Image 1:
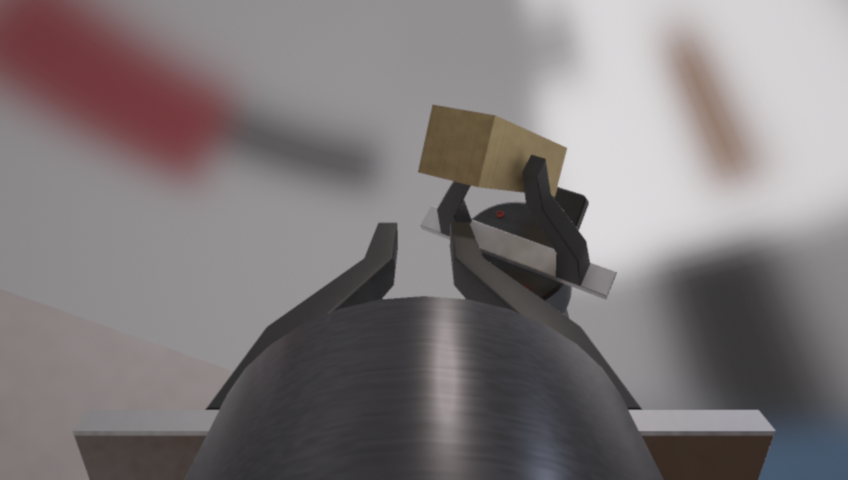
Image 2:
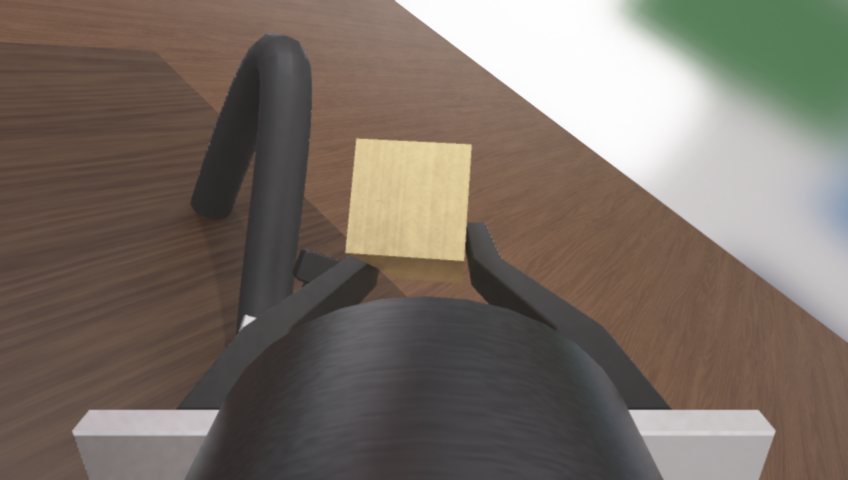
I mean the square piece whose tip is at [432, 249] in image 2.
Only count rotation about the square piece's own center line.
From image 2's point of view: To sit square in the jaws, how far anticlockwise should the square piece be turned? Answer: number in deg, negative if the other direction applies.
4.3
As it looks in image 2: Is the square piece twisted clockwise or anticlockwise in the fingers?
clockwise
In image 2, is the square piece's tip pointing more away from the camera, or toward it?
away
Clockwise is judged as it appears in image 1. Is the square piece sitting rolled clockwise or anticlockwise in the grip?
anticlockwise
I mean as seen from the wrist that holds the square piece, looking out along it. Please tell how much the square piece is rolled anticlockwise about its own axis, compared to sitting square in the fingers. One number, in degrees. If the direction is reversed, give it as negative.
-4.3
